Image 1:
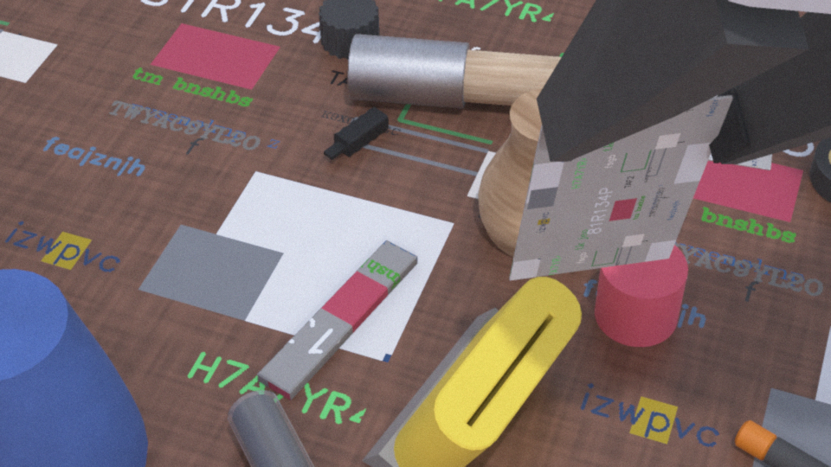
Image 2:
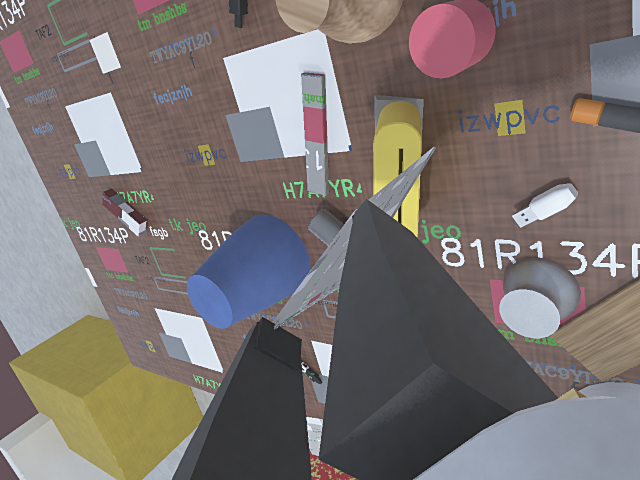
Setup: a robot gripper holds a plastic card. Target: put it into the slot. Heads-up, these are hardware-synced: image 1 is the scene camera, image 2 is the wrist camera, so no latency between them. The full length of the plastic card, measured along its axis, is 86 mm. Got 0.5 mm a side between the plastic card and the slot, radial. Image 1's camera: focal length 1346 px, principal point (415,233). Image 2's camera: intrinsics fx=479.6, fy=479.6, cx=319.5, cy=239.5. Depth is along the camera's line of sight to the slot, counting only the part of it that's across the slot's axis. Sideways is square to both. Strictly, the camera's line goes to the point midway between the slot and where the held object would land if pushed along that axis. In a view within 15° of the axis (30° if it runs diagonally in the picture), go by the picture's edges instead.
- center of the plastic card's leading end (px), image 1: (589,268)
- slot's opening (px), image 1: (512,367)
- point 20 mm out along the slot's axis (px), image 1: (536,345)
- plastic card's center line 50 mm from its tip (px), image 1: (616,182)
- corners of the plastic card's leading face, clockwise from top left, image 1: (513,277), (663,257), (664,259), (513,280)
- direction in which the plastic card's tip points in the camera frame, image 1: [-0.05, 0.54, 0.84]
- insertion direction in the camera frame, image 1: [-0.33, 0.44, 0.83]
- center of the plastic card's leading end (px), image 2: (391,182)
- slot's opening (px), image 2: (400,197)
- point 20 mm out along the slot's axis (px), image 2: (398,214)
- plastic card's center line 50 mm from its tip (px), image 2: (348,245)
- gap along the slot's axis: 37.4 mm
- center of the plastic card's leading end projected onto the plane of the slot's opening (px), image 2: (394,153)
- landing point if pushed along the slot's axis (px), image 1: (542,313)

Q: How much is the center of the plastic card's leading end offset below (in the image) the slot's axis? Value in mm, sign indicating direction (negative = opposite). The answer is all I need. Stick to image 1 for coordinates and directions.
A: -6.6

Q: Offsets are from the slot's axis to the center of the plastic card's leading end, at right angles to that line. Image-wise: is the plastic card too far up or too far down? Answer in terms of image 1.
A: Too far up

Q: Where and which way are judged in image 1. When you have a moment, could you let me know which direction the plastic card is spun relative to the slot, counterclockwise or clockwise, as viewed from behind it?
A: Clockwise

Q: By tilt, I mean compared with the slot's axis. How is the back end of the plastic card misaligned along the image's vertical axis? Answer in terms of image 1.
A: Tilted up

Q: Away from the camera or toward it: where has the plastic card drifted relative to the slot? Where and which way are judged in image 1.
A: Away from it

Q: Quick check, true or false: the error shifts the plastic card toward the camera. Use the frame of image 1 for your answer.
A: False

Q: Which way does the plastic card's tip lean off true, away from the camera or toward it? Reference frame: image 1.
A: Away

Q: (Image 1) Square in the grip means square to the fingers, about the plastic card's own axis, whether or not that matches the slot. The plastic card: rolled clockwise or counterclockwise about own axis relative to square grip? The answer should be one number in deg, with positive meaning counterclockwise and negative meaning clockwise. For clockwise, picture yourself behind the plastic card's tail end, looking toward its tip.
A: -6

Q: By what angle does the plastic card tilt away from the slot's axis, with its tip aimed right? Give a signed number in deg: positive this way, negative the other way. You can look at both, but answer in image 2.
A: 16

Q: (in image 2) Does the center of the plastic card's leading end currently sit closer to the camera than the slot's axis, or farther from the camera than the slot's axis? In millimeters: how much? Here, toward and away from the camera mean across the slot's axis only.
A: closer, 24.8 mm

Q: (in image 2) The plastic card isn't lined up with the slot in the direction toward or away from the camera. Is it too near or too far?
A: Too near
